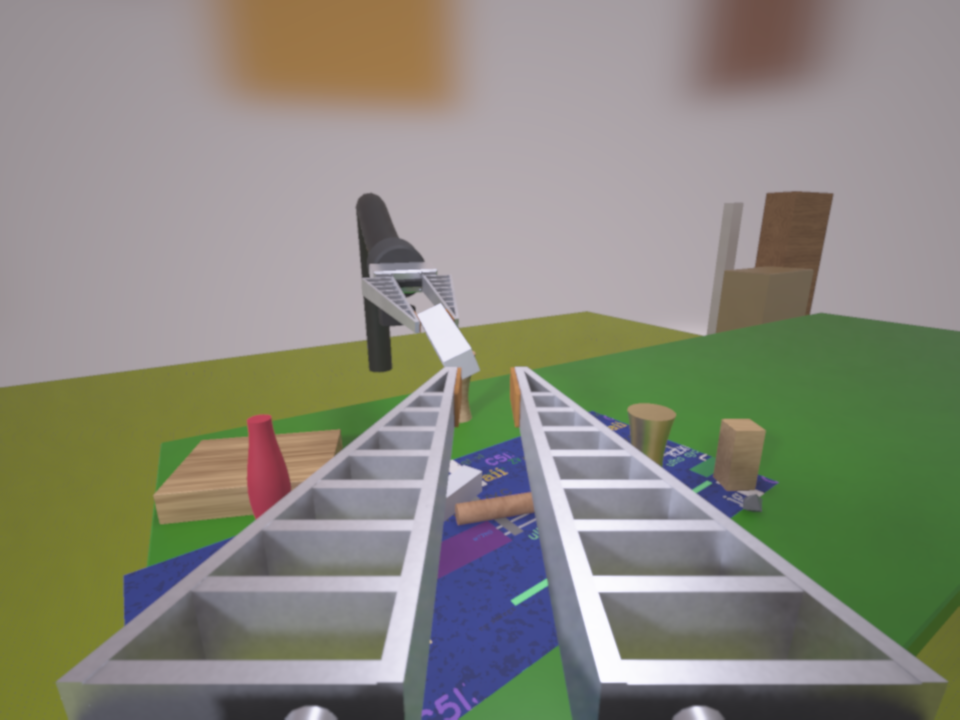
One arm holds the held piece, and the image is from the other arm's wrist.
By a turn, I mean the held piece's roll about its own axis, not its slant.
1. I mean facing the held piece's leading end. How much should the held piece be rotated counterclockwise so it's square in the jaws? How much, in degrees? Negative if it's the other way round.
-24

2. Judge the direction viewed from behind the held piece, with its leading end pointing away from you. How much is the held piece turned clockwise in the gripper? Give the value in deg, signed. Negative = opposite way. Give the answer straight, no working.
24

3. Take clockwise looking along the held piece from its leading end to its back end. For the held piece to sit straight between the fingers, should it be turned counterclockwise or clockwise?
Clockwise

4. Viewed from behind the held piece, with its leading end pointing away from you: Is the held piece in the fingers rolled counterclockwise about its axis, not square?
No
